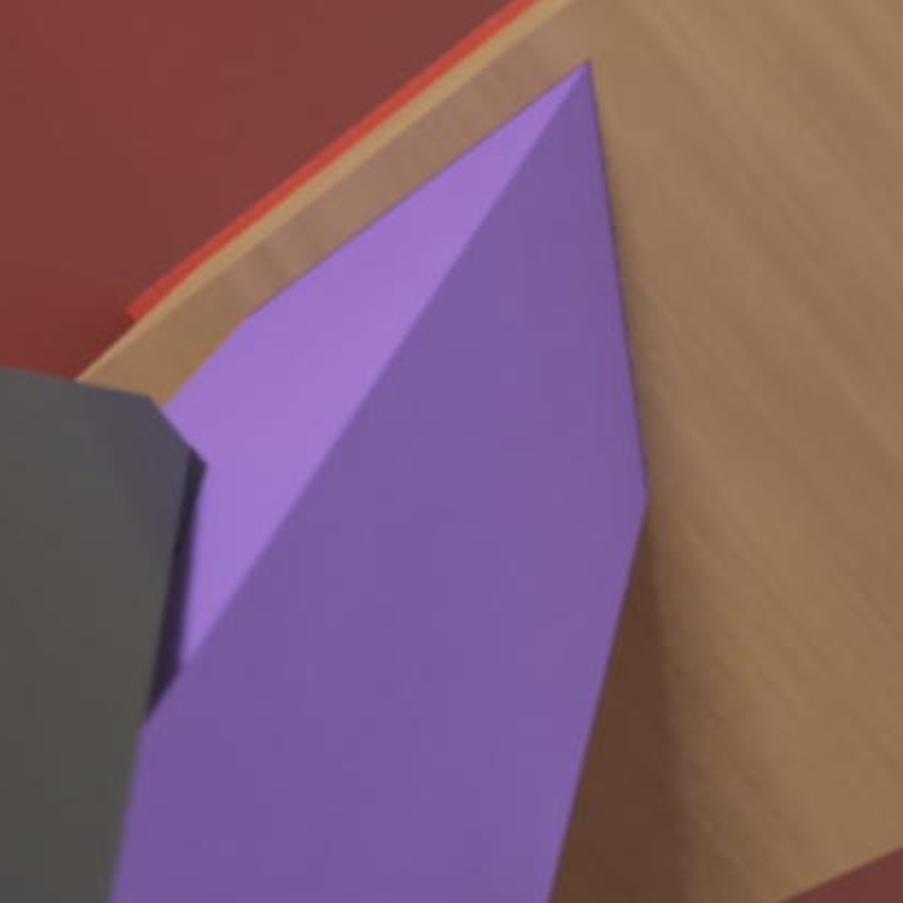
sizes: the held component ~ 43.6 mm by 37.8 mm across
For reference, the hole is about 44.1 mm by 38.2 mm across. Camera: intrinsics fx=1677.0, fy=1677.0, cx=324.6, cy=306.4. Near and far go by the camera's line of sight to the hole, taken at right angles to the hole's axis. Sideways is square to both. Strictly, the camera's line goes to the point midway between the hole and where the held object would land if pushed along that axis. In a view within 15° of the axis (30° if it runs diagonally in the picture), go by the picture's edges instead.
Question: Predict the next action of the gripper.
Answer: It's lined up and straight, so slide it straight in.
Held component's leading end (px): (488, 298)
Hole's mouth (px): (489, 298)
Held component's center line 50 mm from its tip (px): (349, 540)
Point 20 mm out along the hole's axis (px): (444, 376)
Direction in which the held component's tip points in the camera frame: [0.28, -0.34, 0.90]
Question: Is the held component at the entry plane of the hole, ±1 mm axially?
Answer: Yes
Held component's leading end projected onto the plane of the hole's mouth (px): (489, 298)
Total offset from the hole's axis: 0.0 mm
